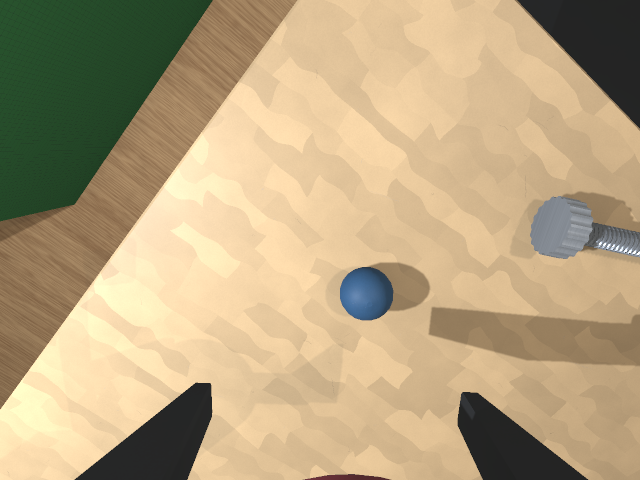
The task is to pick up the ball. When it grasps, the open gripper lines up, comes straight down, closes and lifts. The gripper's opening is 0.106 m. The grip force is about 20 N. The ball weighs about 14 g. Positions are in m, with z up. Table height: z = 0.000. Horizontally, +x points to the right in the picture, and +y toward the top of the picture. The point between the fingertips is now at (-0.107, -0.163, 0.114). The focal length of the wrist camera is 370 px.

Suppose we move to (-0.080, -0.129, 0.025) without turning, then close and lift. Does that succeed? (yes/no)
no

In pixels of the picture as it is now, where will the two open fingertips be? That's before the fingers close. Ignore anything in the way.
(290, 260) and (456, 266)

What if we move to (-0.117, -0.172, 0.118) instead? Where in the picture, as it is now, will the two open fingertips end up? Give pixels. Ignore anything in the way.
(186, 423) and (437, 431)

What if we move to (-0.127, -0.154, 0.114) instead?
(164, 380) and (415, 389)

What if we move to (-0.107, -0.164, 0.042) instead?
(245, 323) and (417, 329)

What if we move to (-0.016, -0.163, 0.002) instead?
(383, 297) and (530, 302)

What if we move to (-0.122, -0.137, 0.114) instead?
(172, 343) and (429, 352)

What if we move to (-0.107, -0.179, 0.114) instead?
(215, 430) and (456, 439)

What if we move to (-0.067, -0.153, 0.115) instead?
(304, 379) and (557, 388)
